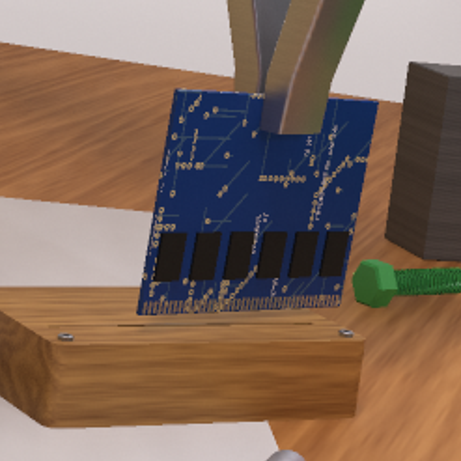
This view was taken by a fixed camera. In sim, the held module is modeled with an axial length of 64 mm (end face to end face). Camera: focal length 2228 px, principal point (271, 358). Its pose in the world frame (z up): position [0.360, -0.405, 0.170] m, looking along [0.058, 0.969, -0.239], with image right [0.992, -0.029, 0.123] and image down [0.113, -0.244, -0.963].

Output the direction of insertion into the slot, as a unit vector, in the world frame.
[0.00, 0.00, -1.00]
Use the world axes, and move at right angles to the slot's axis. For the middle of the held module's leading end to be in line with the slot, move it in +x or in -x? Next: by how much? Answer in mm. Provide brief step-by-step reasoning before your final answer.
Move right ≈ -16.4 mm, along [1.00, -0.03, 0.00]
Move away from the camera ≈ -11.9 mm, along [0.03, 1.00, 0.00]
x: -16.4 × 1.0 + -11.9 × 0.03 = -16.8 mm
Answer: -x, 16.8 mm
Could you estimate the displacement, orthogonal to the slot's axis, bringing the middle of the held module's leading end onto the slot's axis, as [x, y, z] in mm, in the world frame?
[-16.7, -11.4, 0.0]
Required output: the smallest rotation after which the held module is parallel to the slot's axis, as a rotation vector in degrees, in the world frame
[1, -3, 0]
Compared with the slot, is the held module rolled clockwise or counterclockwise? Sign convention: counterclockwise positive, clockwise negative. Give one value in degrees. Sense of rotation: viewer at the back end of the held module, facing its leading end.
+17
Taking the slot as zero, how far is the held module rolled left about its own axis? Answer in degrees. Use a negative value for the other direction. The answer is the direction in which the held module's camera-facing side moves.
-17
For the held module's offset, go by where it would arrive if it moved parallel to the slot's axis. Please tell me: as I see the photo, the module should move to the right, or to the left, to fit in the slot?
To the left
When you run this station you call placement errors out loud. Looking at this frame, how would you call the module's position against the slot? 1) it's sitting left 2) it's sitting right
2
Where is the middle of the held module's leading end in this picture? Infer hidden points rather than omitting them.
(242, 310)
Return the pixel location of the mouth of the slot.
(184, 324)
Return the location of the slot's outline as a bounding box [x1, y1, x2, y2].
[51, 322, 308, 326]
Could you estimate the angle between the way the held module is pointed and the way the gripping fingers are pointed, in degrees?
3°
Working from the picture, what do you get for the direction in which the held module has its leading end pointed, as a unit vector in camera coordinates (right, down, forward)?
[-0.18, 0.96, 0.22]
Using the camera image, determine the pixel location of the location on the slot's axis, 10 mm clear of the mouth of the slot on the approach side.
(188, 290)
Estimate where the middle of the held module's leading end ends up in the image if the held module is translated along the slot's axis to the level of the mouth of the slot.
(241, 322)
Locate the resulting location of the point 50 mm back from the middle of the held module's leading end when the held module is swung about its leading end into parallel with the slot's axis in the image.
(263, 141)
